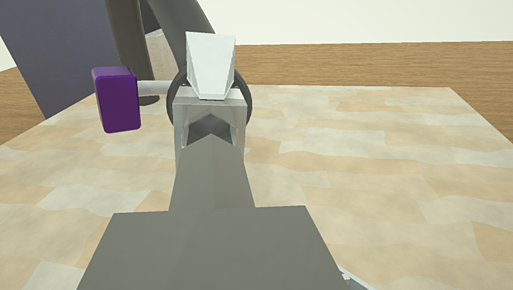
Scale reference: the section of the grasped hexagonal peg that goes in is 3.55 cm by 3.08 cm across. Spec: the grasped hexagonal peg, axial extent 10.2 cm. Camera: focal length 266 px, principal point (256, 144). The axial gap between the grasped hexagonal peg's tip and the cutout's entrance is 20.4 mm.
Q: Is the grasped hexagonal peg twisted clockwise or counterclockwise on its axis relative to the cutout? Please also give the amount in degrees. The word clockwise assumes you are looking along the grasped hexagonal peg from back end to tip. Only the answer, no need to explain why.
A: 0.0°
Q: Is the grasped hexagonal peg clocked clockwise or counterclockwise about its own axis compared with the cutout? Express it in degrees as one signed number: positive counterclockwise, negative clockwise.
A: 0.0
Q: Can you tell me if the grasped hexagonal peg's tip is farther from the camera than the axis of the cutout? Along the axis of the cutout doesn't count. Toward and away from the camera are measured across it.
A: yes
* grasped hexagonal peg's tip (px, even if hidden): (211, 163)
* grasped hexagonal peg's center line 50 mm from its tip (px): (212, 226)
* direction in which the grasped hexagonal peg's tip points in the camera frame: [-0.17, -0.41, 0.89]
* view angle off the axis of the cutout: 24.0°
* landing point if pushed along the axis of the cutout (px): (210, 147)
